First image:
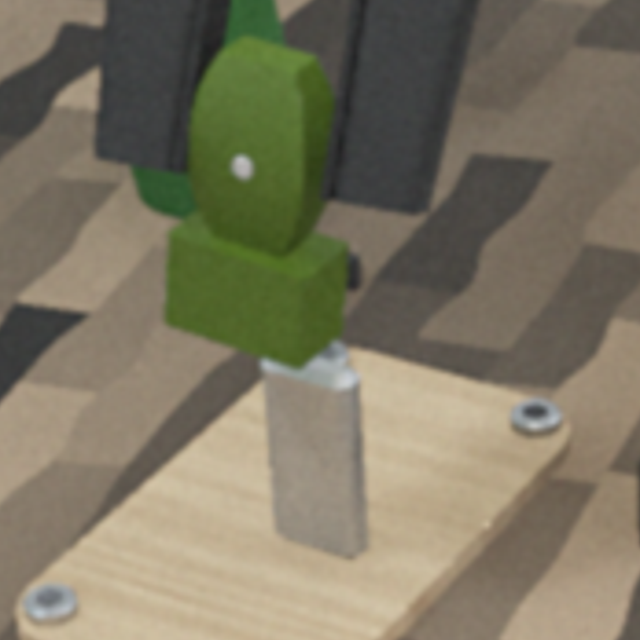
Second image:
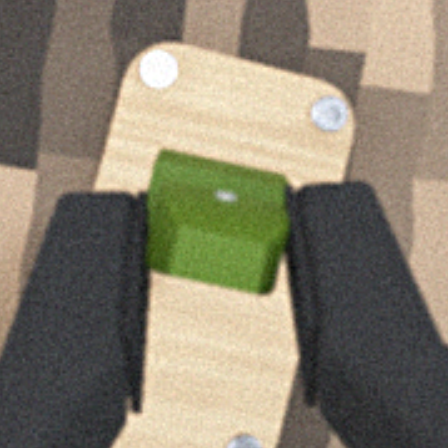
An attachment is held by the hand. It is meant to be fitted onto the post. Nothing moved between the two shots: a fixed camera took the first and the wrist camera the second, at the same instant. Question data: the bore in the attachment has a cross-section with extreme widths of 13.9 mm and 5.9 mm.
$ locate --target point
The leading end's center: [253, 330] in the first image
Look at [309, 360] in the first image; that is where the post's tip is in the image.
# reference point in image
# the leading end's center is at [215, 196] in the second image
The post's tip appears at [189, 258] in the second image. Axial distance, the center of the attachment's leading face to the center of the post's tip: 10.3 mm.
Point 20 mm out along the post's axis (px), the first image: [300, 215]
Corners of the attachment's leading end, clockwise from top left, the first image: [161, 325], [208, 289], [345, 335], [299, 373]
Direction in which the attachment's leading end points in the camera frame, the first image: [-0.06, 0.88, 0.47]
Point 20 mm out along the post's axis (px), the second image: [201, 288]
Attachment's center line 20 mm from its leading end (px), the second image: [217, 227]
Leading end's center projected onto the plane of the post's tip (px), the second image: [208, 187]
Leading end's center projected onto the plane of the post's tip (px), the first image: [258, 405]
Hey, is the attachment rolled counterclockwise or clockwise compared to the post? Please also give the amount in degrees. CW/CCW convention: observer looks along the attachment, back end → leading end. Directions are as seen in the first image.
2° counterclockwise
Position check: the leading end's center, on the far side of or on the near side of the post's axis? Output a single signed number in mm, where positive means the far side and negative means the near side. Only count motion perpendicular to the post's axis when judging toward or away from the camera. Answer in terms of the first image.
-8.9
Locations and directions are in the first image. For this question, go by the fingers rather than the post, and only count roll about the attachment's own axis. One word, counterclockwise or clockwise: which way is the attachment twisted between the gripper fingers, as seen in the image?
clockwise
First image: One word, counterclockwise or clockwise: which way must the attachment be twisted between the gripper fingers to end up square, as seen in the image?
counterclockwise
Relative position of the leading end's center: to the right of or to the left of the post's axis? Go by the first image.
Left
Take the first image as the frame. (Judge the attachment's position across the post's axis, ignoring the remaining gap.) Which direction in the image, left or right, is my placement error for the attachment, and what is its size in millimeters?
Left, 6.4 mm
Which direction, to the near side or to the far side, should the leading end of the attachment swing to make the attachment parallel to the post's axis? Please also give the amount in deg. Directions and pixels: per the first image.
1° to the far side
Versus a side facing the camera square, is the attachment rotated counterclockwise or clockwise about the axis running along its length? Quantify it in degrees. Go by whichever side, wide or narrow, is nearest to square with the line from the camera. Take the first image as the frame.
29° clockwise
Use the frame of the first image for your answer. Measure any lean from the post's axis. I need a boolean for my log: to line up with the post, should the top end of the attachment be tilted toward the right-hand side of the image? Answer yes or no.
no
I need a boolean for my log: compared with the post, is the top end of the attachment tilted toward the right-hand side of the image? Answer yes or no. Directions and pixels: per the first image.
yes
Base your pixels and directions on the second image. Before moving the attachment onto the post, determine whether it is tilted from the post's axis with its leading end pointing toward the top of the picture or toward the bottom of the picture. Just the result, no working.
Up
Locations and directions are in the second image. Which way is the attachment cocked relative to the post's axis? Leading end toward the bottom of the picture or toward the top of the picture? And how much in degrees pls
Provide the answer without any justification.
3° up
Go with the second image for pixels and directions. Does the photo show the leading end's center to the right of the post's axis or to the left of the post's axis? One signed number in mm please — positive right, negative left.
2.9
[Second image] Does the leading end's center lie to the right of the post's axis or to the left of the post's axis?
Right
